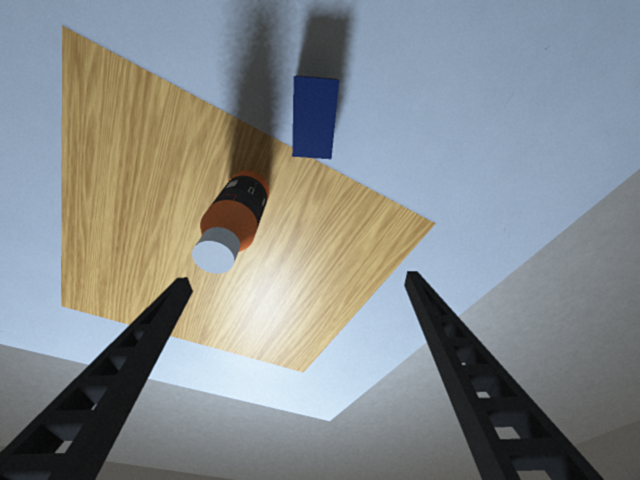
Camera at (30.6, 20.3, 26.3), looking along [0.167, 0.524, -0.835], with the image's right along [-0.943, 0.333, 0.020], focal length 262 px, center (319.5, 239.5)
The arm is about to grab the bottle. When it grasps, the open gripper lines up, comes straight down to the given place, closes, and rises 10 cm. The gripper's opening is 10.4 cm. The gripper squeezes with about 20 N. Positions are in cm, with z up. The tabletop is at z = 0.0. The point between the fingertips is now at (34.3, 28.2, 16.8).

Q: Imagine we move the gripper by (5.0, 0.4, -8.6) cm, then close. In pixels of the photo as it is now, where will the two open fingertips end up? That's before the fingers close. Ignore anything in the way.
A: (181, 229) and (311, 226)

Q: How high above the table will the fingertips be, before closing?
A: 8.2 cm

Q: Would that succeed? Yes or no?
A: Yes
